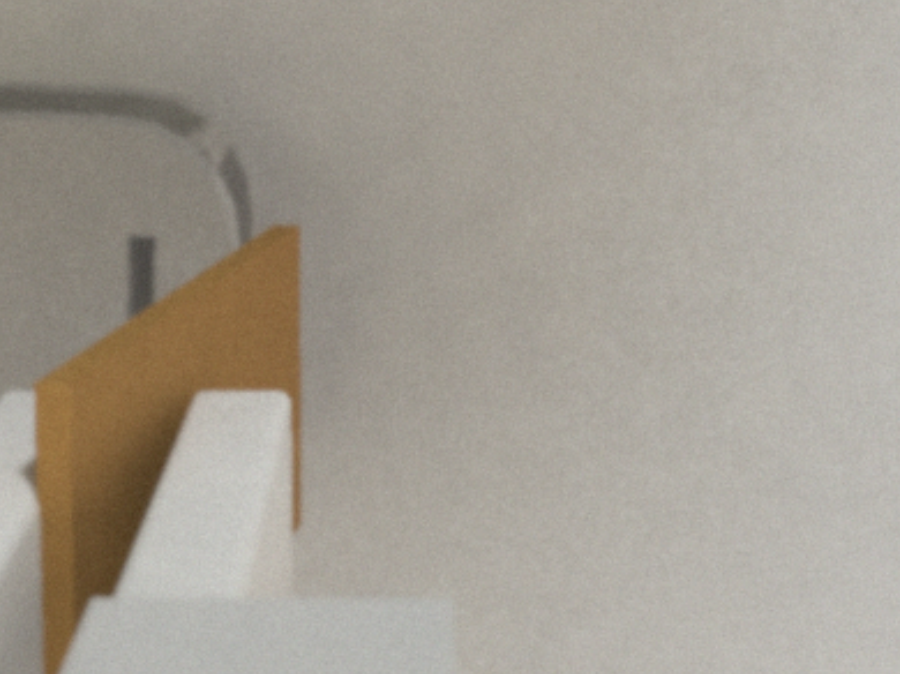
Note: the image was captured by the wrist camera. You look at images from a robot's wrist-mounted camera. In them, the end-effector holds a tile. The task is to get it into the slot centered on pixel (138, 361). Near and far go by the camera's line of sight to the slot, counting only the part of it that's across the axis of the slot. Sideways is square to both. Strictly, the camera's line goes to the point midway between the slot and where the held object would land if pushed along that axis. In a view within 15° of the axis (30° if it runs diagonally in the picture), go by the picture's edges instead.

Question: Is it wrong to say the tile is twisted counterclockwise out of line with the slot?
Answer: No
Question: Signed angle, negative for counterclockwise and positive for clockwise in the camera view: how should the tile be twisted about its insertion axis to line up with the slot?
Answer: 2°
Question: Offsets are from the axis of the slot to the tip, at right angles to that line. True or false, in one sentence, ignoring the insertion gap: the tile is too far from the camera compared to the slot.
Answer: False, it is not too far from the camera.
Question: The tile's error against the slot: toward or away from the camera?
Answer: Toward
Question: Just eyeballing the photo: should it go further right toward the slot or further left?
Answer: It should go further left.
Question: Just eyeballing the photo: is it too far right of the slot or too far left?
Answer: It's too far right.
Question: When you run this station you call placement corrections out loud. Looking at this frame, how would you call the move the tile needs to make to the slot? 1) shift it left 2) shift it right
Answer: 1
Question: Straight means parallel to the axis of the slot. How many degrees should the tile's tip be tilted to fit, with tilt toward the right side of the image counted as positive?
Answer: -11°
